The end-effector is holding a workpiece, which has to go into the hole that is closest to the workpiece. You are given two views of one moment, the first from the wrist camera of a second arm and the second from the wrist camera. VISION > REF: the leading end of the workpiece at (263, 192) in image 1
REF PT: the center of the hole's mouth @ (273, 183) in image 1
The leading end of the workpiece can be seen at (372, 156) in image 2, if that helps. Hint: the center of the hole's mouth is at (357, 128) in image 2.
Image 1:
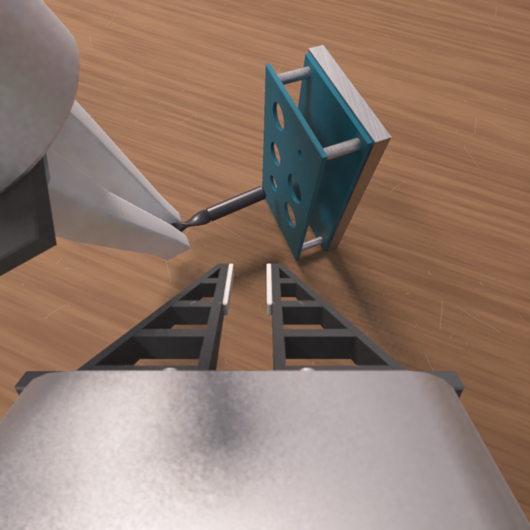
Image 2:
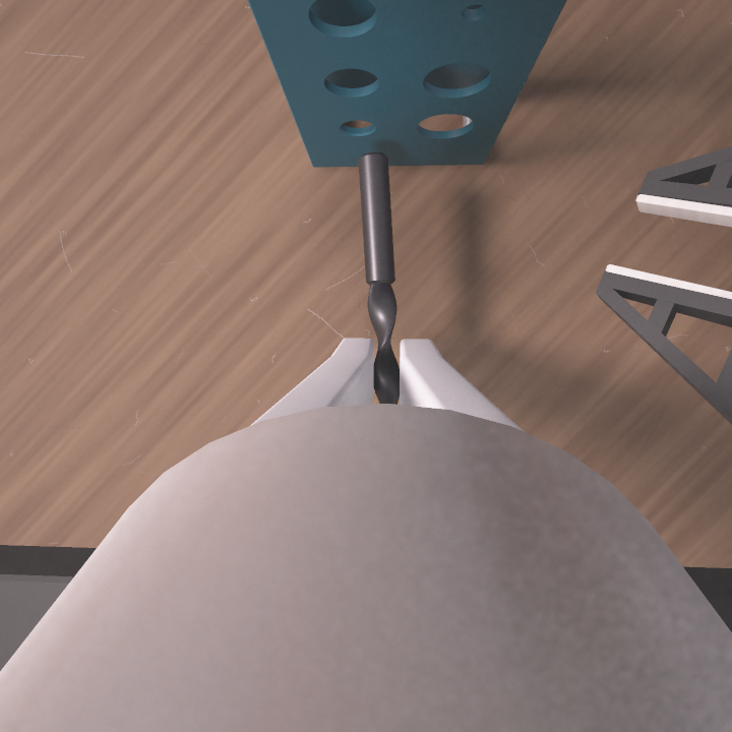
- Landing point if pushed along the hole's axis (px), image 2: (372, 127)
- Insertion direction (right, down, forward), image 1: [0.92, -0.34, 0.18]
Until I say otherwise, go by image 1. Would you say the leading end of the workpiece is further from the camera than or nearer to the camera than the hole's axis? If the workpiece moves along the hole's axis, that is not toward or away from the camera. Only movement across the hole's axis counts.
Nearer
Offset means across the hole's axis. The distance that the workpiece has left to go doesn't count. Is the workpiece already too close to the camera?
Yes
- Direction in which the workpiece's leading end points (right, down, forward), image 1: [0.90, -0.41, 0.15]
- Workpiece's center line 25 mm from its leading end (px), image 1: (225, 207)
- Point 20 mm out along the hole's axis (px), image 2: (357, 198)
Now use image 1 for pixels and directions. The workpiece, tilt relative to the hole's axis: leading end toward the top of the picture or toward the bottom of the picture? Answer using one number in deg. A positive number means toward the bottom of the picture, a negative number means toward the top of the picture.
-5
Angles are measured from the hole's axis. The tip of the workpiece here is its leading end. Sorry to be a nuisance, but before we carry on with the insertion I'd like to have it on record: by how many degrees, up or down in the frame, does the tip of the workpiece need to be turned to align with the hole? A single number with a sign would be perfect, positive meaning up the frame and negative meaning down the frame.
-5°
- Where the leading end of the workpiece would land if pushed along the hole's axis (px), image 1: (276, 188)
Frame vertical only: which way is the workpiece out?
Toward the bottom
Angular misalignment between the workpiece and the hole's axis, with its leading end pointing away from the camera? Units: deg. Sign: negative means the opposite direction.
-1
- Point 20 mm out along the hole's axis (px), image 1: (242, 192)
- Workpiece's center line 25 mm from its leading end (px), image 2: (378, 244)
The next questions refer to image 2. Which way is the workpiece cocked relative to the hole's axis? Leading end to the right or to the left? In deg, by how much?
Left, 4°
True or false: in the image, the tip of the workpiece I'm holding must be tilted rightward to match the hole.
True
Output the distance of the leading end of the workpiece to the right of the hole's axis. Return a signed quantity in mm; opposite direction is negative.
4.4
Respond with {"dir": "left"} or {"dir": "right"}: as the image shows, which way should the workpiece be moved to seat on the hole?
{"dir": "left"}
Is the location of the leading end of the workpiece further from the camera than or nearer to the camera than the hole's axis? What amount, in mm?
Nearer, 0.8 mm
